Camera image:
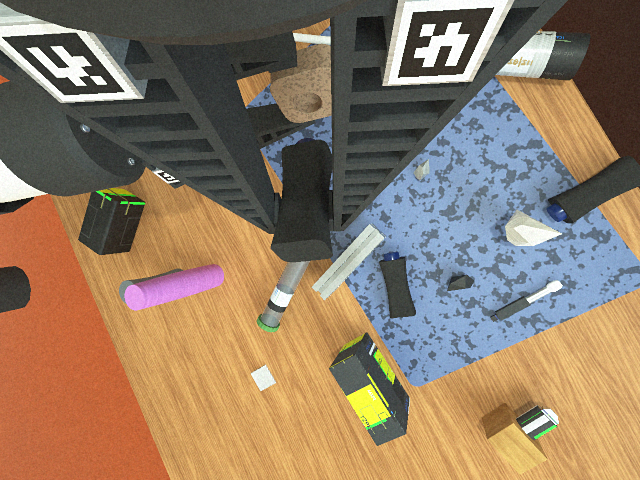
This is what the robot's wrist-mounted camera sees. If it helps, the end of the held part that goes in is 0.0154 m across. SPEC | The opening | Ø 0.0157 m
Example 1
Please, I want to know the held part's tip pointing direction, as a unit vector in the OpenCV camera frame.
[0.03, -0.89, 0.46]

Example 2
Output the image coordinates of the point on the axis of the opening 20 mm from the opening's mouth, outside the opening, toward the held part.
(308, 133)

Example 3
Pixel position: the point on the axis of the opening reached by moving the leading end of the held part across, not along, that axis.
(308, 139)

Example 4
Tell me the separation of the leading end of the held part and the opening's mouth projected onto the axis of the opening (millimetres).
23.8

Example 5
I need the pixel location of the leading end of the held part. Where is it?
(308, 147)

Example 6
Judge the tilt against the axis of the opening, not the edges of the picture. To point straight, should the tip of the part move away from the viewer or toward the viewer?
toward

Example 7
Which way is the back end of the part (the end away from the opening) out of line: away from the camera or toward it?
Toward it

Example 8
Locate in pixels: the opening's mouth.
(307, 103)

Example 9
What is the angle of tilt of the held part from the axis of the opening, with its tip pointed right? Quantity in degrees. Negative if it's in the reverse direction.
3

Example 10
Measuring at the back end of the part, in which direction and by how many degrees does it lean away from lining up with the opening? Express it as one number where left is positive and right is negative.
+3°

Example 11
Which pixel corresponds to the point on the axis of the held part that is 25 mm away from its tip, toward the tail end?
(306, 184)

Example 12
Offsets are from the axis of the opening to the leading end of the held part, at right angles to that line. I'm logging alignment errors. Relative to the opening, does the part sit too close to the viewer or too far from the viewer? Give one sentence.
It sits too far from the viewer.

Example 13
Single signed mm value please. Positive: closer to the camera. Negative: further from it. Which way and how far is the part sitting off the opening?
-7.1

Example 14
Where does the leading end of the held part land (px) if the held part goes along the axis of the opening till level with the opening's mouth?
(308, 112)

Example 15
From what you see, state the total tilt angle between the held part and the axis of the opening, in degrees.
9
